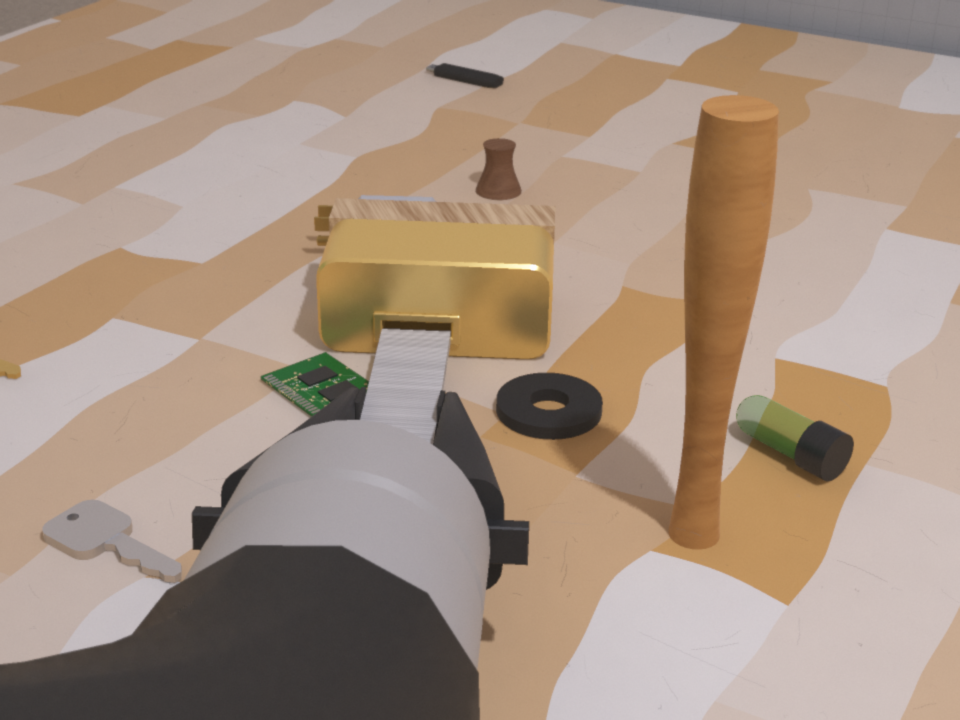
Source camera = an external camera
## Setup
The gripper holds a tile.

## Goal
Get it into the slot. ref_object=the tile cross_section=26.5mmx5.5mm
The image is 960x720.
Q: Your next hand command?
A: It's lined up and straight, so slide it straight in.

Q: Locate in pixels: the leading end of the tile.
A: (416, 336)

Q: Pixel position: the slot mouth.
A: (416, 329)

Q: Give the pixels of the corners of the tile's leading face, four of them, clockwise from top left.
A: (382, 328), (450, 331), (450, 343), (382, 341)

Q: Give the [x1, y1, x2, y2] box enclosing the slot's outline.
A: [381, 321, 451, 337]

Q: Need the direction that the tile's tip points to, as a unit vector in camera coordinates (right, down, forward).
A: [0.06, -0.50, 0.87]

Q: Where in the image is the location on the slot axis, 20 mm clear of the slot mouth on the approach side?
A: (411, 354)

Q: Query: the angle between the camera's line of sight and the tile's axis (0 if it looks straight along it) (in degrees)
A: 29.3°

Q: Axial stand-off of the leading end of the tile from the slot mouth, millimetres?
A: 5.2 mm

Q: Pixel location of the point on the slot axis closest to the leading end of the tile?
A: (415, 336)

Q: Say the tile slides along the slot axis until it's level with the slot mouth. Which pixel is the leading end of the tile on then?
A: (417, 329)
